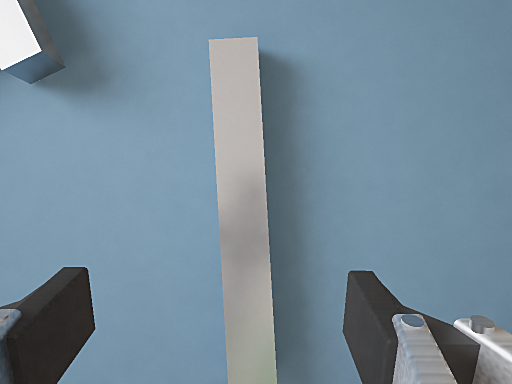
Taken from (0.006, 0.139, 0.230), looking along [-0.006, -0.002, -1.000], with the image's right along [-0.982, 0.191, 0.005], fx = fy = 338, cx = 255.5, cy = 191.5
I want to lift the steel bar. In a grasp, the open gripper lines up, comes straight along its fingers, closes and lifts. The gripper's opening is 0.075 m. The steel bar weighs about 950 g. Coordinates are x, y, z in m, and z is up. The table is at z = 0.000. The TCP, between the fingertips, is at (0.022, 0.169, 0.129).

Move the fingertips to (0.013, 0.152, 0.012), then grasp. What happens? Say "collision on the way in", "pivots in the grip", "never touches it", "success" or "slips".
success
